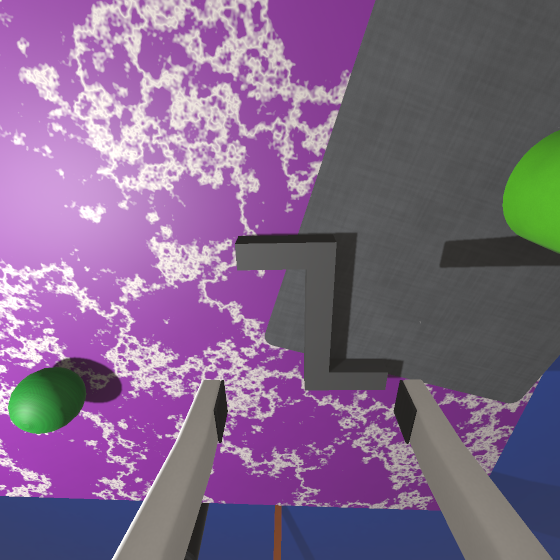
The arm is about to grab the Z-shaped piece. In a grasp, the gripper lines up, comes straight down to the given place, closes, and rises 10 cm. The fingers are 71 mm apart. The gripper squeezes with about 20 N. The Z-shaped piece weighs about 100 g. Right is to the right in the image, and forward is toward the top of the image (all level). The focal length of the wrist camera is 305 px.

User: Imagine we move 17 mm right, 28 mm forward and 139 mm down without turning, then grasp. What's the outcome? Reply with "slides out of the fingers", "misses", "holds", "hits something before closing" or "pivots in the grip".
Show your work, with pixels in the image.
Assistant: Open fingertips: [275, 233] and [366, 232]
Their height above the table: 6 mm
Way in: a finger hits the Z-shaped piece at [274, 249].
Answer: hits something before closing

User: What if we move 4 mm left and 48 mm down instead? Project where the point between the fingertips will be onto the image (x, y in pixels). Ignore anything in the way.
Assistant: [297, 329]

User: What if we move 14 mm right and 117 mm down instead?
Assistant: [317, 277]

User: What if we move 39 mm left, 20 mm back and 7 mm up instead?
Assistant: [217, 441]

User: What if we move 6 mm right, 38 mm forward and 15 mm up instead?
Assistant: [339, 345]

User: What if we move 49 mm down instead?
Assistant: [304, 328]

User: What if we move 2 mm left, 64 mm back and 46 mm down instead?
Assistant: [298, 413]

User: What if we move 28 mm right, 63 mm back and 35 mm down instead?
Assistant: [347, 427]
